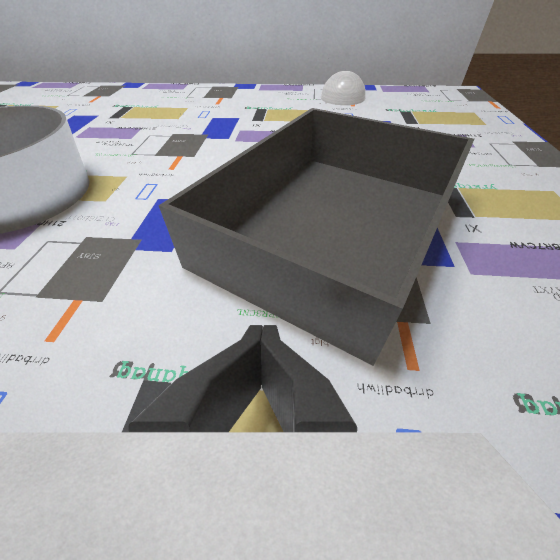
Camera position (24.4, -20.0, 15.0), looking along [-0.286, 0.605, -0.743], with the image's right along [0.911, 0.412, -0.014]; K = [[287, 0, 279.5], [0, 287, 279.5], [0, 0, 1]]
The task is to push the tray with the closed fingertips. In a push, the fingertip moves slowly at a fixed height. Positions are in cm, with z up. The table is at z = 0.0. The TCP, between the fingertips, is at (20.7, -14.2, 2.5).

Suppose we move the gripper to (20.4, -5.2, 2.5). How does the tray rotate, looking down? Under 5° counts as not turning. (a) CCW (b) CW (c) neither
c

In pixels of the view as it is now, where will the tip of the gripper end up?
(319, 235)

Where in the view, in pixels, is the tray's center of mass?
(332, 210)

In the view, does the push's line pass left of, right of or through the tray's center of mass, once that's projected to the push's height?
Through it
